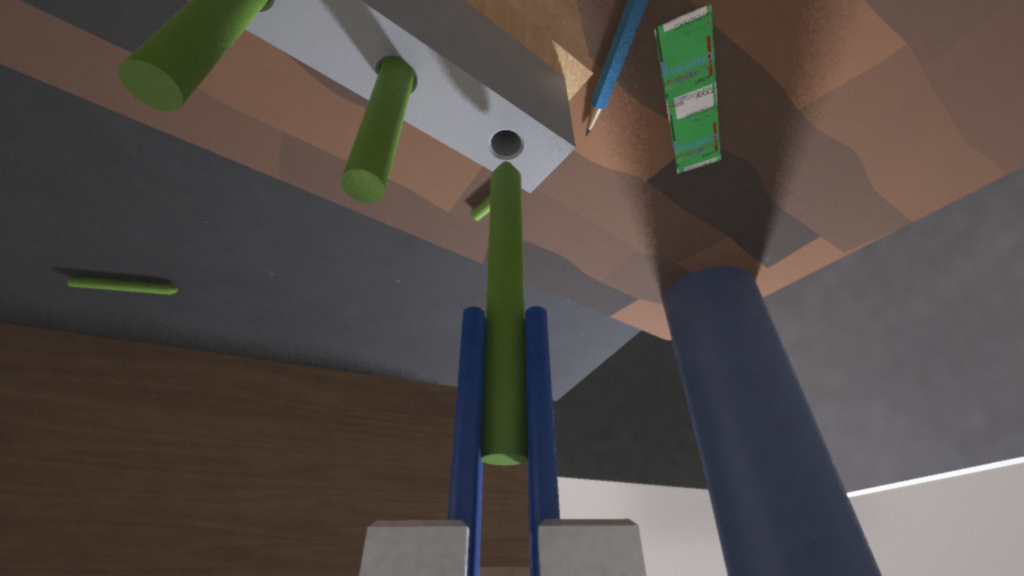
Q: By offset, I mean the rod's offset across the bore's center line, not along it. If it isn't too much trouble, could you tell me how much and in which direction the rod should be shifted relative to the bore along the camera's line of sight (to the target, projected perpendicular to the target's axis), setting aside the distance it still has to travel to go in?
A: 1 mm toward the camera
